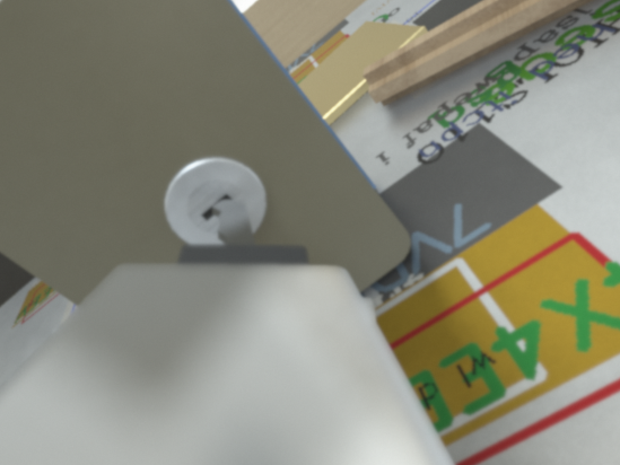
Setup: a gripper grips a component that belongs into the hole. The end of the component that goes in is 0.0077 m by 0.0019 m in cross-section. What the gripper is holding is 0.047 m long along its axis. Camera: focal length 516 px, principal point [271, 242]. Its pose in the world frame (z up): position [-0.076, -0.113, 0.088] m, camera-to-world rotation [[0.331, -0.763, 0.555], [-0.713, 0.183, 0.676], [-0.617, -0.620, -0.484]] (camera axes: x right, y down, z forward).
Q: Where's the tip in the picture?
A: [227, 203]

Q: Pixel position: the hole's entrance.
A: [216, 207]

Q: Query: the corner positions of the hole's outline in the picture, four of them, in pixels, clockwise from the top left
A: [200, 215], [226, 193], [232, 199], [207, 221]

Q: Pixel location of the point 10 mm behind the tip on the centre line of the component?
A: [230, 224]

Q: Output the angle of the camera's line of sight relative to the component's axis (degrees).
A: 26.2°

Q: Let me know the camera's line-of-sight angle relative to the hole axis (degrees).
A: 26.1°

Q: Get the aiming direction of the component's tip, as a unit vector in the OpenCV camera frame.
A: [-0.16, -0.50, 0.85]

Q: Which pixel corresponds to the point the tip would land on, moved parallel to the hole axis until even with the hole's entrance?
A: [226, 200]

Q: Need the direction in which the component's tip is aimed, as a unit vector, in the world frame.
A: [0.80, 0.60, -0.01]

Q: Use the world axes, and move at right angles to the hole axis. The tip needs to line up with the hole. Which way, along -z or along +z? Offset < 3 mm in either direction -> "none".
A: none

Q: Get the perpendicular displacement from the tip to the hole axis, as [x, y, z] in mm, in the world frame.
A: [-1.7, 2.2, 0.2]

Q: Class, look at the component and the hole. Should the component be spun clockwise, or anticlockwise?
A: anticlockwise

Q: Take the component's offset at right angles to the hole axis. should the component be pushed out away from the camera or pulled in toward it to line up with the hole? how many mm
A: pushed out away from the camera, 1.2 mm

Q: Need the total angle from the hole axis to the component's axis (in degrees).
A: 1.1°
